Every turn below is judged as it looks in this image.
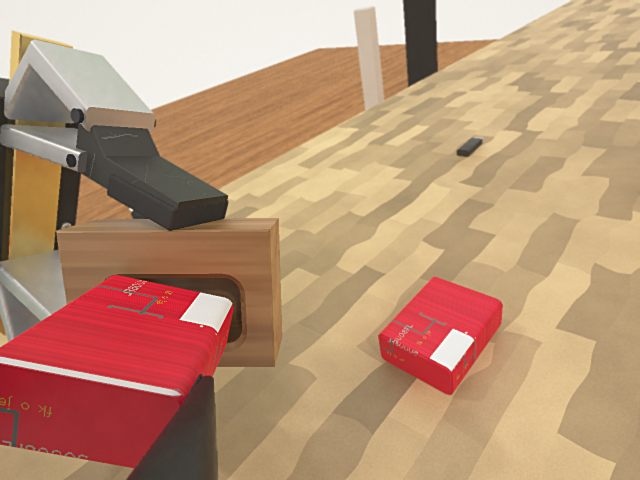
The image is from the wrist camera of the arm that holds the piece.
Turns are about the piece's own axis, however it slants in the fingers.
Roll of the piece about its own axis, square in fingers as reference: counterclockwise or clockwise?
Clockwise

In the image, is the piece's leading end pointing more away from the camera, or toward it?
Away
